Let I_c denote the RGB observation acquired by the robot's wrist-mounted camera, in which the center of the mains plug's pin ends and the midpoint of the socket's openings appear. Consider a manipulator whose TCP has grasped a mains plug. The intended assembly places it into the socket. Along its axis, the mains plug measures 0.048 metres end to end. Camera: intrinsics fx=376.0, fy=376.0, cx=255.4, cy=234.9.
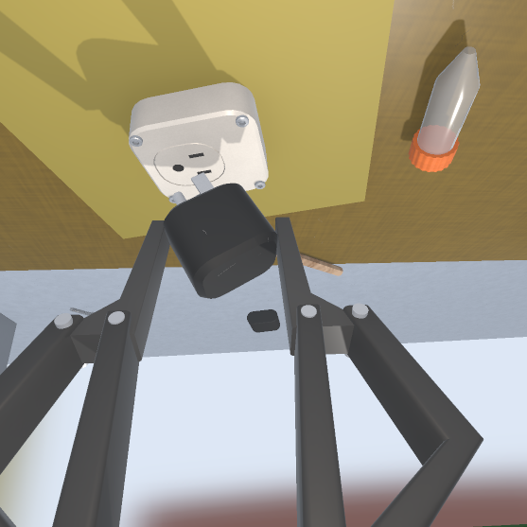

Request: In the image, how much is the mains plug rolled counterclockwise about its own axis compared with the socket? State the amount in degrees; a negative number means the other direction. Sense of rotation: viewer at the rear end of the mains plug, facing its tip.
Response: -10

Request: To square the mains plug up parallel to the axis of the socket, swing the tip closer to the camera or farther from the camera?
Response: closer

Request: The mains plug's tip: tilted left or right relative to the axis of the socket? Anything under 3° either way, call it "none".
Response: left

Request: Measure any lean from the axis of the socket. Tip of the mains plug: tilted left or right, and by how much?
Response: Left by 26°

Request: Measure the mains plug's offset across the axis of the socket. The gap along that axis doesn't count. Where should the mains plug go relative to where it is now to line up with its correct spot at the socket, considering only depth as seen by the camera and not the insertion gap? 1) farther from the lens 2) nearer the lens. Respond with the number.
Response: 1

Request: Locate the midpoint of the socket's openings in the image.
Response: (190, 166)

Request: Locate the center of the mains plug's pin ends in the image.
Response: (188, 189)

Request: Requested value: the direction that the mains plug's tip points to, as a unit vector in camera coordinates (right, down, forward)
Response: [-0.51, -0.73, 0.46]

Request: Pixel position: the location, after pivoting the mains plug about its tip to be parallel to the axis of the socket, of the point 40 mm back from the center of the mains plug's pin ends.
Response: (188, 271)

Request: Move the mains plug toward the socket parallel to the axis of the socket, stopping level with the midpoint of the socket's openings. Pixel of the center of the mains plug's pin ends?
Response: (189, 162)
